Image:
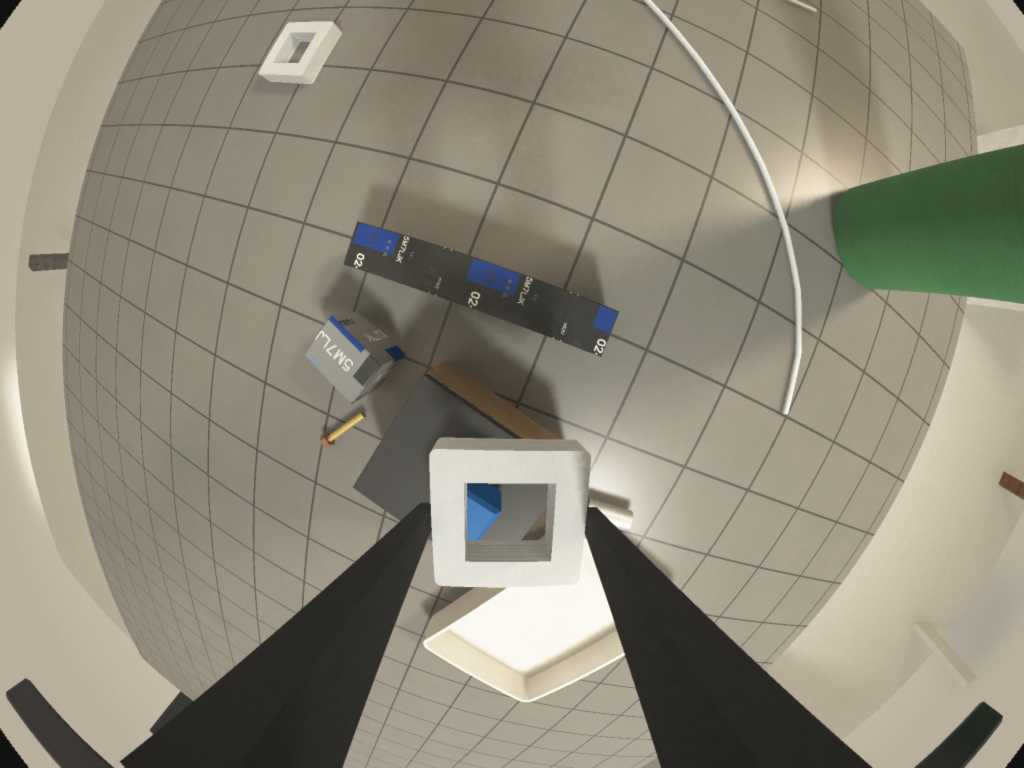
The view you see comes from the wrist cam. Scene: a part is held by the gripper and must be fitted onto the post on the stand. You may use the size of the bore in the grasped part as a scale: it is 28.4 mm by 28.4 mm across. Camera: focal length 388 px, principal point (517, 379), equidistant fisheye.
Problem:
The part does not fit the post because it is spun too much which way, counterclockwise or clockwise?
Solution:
counterclockwise
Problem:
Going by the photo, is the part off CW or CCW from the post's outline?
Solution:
It's off 33.4° CCW.
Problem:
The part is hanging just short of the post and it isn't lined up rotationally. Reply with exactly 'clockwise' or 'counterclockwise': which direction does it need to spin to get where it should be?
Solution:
clockwise
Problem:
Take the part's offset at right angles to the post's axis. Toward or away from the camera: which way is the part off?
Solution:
Toward the camera
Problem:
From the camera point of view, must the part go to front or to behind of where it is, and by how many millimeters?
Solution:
To behind, 18 mm
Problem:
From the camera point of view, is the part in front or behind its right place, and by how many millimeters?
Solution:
In front, 18 mm
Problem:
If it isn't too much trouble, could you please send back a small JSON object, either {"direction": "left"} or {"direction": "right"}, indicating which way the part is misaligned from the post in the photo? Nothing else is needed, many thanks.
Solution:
{"direction": "right"}
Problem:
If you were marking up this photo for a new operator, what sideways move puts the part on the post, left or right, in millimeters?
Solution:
Left, 16 mm
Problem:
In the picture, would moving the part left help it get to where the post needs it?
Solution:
Yes
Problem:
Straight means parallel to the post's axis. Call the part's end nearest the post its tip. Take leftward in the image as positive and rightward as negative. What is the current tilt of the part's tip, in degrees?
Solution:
1.9°
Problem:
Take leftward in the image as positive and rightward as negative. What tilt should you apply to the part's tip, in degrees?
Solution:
-1.9°
